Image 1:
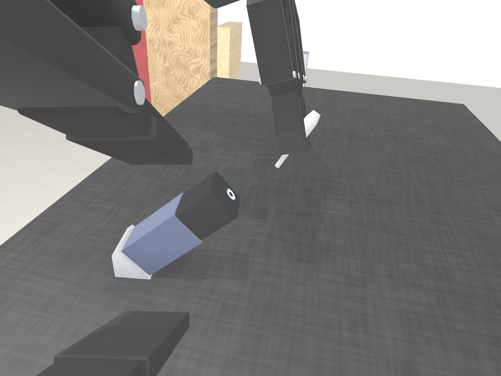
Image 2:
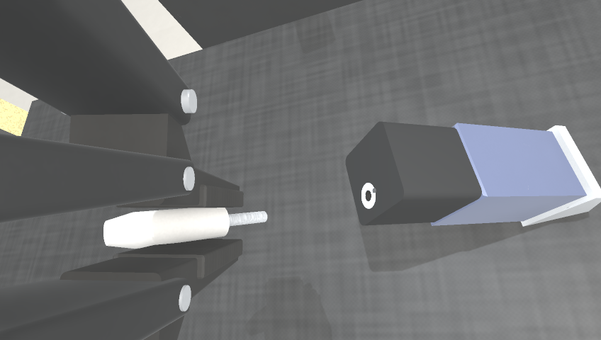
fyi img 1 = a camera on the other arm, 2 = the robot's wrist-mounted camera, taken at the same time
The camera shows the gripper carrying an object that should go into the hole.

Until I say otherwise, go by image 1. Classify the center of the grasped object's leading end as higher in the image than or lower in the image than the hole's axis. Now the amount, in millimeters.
lower, 2.1 mm
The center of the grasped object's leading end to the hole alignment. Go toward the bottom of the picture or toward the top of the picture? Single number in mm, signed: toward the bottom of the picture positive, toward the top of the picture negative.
-2.1
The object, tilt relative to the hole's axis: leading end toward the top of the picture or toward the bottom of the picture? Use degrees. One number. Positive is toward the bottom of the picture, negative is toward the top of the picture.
19
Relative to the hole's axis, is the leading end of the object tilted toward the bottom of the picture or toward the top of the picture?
down
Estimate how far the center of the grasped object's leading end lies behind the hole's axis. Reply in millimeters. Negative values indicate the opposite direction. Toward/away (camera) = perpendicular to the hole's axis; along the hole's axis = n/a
7.2
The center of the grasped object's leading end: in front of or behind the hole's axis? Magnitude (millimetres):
behind, 7.2 mm
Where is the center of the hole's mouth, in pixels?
(230, 194)
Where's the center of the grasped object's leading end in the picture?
(276, 167)
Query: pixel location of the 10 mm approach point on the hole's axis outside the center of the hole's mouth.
(240, 188)
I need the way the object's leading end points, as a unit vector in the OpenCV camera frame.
[-0.57, 0.77, 0.28]
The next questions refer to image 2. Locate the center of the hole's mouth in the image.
(368, 195)
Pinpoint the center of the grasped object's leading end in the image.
(265, 216)
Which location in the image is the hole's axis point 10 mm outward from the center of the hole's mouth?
(346, 195)
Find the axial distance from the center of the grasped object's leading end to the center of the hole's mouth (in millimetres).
43.1 mm
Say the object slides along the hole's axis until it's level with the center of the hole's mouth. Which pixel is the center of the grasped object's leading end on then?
(366, 213)
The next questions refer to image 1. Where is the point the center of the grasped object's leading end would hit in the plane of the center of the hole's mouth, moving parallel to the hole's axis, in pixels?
(235, 194)
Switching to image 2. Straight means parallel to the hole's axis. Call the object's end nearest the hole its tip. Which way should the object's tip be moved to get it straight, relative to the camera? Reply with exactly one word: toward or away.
toward
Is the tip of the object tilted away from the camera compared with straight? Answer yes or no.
yes
